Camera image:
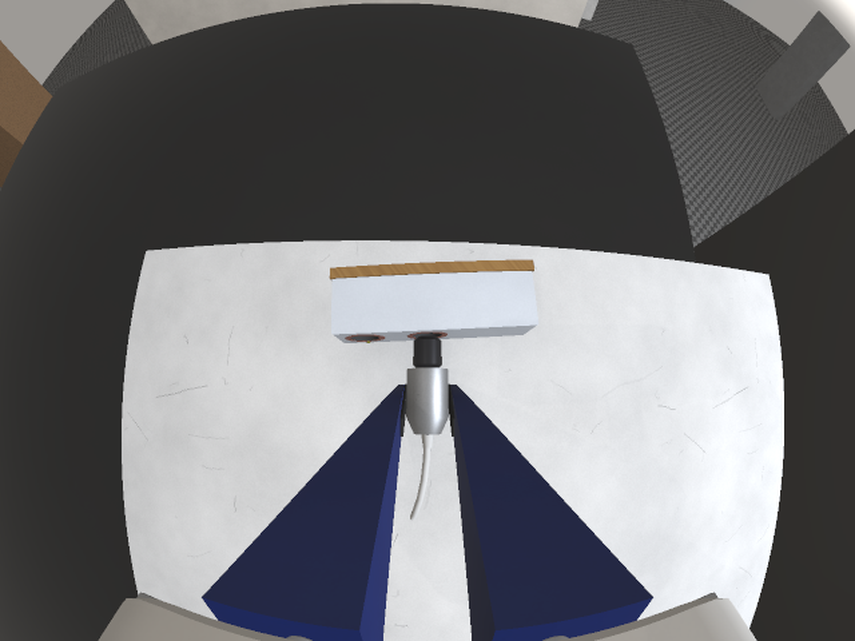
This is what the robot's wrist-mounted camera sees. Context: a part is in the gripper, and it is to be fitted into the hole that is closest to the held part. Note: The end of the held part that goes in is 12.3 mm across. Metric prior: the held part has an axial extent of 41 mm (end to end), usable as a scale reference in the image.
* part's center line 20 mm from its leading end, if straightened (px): (429, 383)
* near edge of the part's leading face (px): (427, 335)
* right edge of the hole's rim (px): (442, 334)
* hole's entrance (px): (427, 335)
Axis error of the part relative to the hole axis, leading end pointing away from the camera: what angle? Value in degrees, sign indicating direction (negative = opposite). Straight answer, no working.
0
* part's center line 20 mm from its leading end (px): (427, 383)
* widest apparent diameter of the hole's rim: 29 px
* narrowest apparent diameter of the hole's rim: 5 px
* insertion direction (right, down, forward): [-0.05, -0.97, 0.22]
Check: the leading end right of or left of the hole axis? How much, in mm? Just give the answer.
0 mm
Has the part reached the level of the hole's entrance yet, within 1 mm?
yes
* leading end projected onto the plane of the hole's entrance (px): (427, 336)
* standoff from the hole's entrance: 0 mm
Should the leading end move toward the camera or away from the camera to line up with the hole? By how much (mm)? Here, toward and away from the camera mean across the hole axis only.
Hard to tell from this view: probably between 12 mm toward and 2 mm away. I'd look again from closer, or from another side.
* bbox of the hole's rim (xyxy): [412, 332, 442, 338]
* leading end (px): (427, 337)
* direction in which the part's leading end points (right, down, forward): [0.00, -0.98, 0.22]
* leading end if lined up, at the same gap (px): (427, 336)
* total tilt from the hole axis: 3 deg
